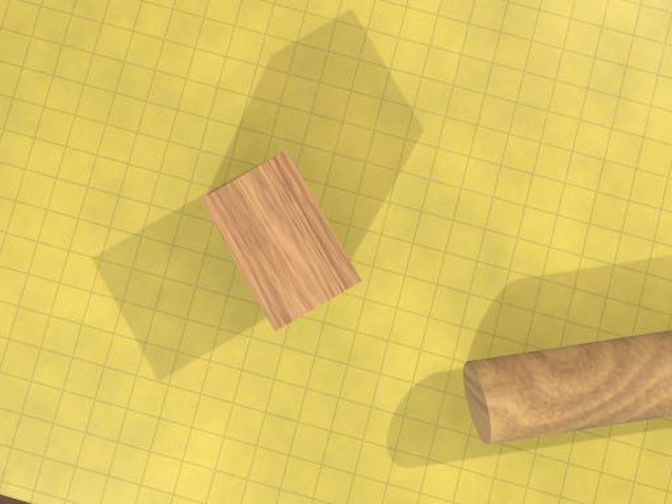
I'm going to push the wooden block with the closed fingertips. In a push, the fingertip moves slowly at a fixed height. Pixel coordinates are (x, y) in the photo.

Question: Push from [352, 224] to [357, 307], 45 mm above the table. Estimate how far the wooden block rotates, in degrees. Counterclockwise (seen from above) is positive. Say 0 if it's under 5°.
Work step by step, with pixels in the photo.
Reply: In the photo, it goes mostly down.
The center of mass is at [278, 235].
The push's line passes right of the center of mass.
Pushing down, right of the center of mass, turns it clockwise.
Answer: -14
